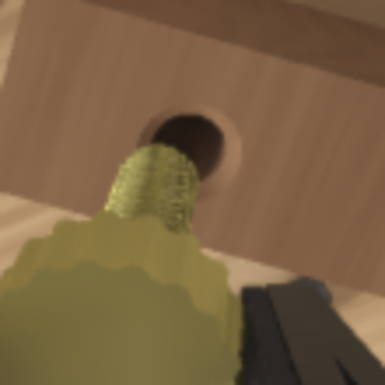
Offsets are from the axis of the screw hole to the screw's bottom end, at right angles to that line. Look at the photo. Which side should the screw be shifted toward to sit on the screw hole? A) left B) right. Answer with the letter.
B

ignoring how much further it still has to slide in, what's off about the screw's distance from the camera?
it's too close

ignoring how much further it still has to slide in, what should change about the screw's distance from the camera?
make it farther

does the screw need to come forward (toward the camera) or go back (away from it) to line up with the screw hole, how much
back, 4.7 mm

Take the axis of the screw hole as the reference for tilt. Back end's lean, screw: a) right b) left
b
